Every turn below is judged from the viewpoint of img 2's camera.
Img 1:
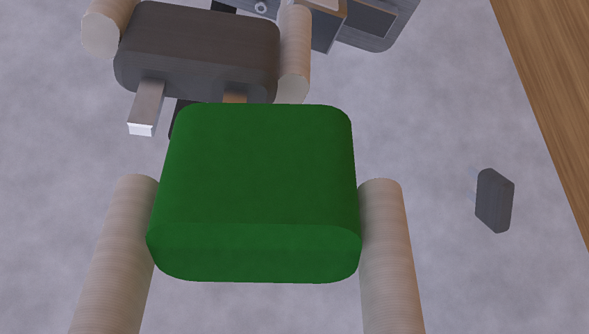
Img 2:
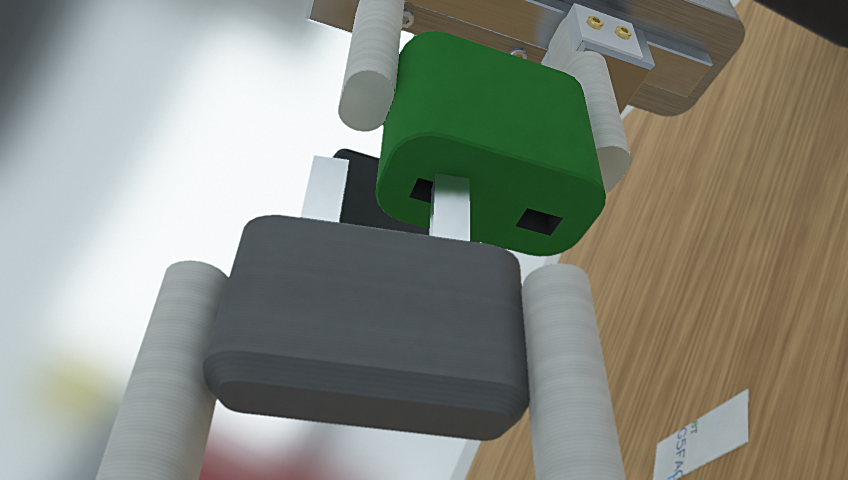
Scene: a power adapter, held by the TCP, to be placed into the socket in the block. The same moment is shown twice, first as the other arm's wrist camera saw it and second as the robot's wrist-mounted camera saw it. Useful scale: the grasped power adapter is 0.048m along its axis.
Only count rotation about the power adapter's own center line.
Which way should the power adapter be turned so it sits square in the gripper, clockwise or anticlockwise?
anticlockwise
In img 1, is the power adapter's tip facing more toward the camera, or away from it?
toward
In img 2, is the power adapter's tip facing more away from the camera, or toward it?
away
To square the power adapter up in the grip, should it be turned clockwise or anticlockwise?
anticlockwise
